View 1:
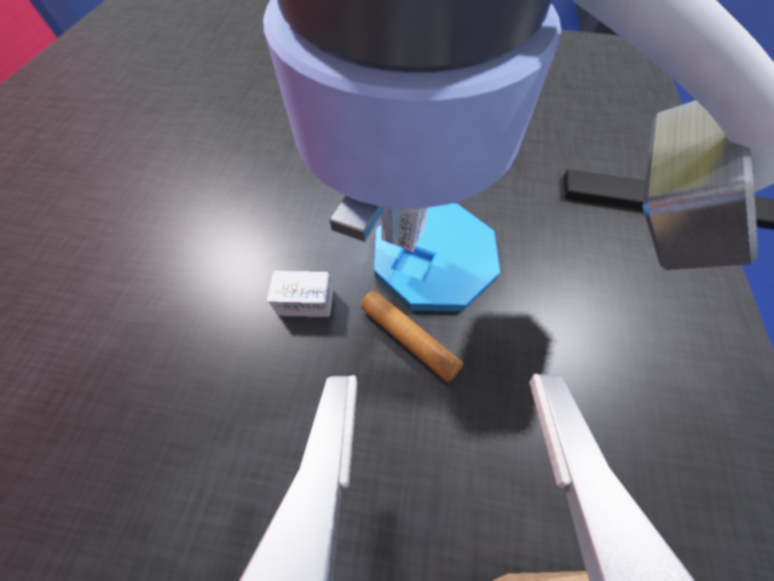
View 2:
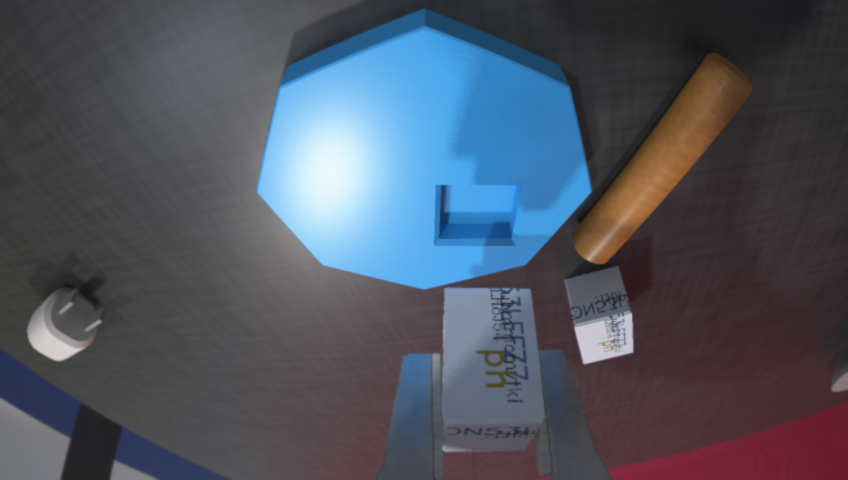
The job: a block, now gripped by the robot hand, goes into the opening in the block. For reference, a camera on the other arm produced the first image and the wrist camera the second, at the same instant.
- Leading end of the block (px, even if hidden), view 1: (402, 234)
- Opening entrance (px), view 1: (414, 260)
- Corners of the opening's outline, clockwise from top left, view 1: (405, 243), (434, 254), (423, 279), (393, 267)
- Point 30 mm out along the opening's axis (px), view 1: (417, 227)
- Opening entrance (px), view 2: (479, 217)
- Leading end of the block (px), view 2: (484, 310)
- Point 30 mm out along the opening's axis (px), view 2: (490, 332)
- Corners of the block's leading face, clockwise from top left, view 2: (448, 287), (526, 288), (515, 329), (446, 329)
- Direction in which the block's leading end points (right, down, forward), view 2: [0.04, -0.73, 0.68]
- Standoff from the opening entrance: 20 mm
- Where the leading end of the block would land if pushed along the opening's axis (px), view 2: (477, 238)
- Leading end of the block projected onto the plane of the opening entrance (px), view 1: (401, 256)
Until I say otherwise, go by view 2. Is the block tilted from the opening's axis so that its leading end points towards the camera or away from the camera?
Away
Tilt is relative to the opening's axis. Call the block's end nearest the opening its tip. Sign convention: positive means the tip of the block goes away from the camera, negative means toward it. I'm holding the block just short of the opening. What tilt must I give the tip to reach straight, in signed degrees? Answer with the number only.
-2.5
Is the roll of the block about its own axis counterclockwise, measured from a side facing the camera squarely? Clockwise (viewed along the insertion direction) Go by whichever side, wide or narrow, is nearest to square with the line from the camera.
No
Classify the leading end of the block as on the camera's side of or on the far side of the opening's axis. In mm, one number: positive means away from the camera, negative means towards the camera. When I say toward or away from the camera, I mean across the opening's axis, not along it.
7
